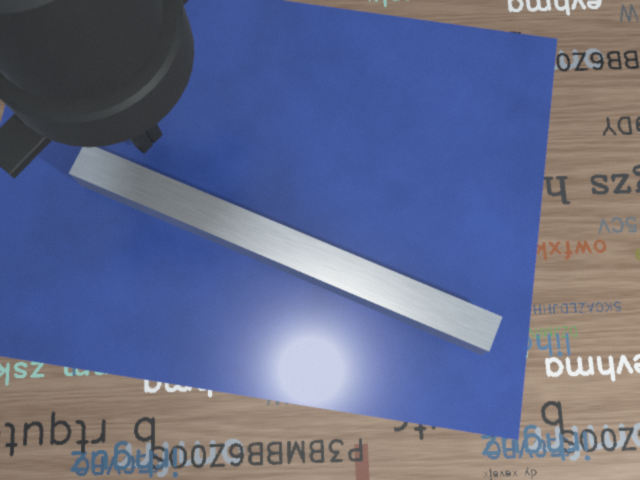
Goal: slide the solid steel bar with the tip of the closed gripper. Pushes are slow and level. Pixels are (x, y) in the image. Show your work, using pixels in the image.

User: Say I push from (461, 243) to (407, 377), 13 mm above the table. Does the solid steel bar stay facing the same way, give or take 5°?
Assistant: Center of mass: (281, 248)
Looking along the push, its line passes 84 mm left of the center of mass.
Pushing on the left turns it clockwise.
Answer: No
